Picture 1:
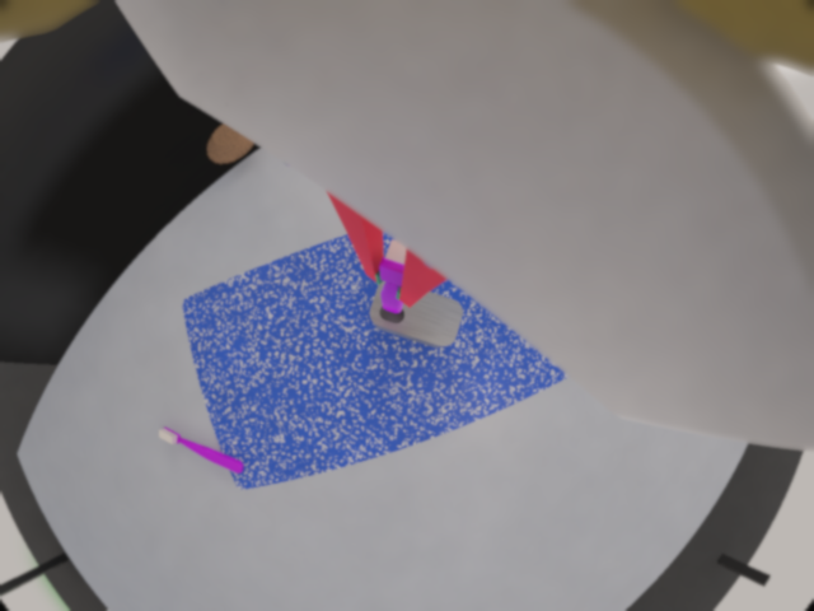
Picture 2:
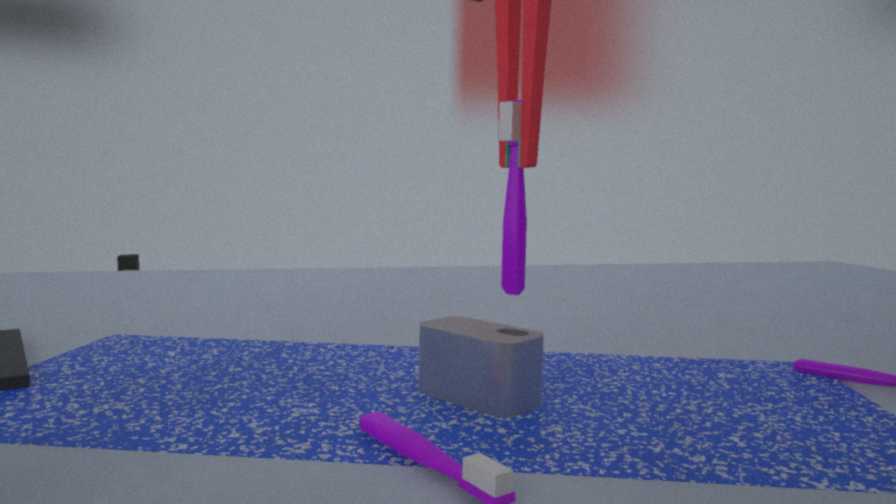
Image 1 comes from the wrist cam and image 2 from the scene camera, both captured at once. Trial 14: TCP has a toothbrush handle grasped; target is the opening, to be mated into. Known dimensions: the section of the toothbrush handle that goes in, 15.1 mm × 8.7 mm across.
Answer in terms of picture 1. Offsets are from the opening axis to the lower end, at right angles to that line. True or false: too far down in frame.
False
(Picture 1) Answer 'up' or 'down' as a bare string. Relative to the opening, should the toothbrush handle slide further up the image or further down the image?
down
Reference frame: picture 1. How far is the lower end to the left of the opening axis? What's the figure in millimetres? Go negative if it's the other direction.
0.1
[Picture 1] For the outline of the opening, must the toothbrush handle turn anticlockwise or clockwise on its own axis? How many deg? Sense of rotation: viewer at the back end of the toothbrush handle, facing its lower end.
0°
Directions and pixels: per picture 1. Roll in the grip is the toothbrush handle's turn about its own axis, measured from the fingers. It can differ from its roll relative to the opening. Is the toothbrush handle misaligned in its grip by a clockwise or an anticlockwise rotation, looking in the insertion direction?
Anticlockwise
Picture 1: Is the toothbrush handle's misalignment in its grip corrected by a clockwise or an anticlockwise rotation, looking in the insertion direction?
Clockwise
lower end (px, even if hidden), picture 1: (392, 306)
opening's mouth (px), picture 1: (392, 313)
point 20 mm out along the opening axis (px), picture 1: (392, 310)
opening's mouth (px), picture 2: (512, 332)
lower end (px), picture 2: (512, 294)
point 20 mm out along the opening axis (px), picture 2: (513, 298)
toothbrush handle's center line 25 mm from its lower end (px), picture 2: (513, 251)
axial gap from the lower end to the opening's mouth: 23.0 mm
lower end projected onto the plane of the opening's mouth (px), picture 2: (511, 332)
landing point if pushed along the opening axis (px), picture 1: (392, 311)
